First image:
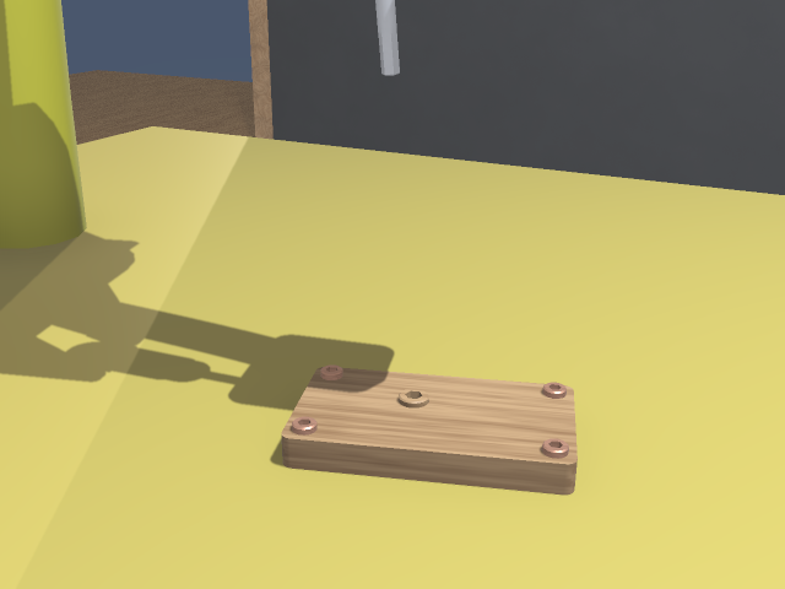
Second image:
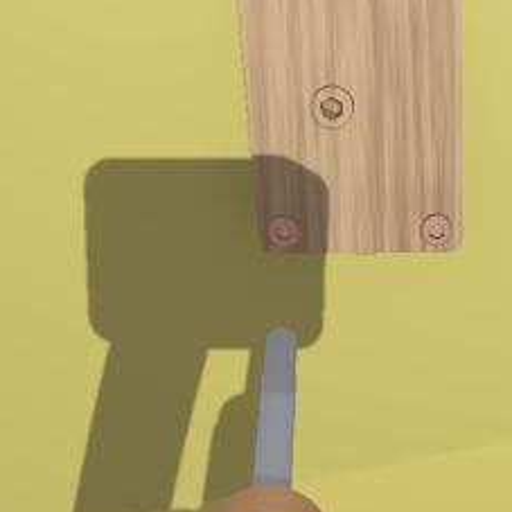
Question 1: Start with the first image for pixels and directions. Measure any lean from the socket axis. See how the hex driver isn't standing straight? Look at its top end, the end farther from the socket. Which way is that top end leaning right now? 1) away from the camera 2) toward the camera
2

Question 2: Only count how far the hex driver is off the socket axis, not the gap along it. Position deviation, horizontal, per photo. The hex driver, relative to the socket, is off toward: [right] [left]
Left

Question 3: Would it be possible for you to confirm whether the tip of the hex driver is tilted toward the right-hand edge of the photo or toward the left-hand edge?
It is tilted toward the right-hand edge.

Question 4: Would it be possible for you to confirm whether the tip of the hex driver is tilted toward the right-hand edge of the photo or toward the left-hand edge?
It is tilted toward the right-hand edge.

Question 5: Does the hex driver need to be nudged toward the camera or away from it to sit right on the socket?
Toward it
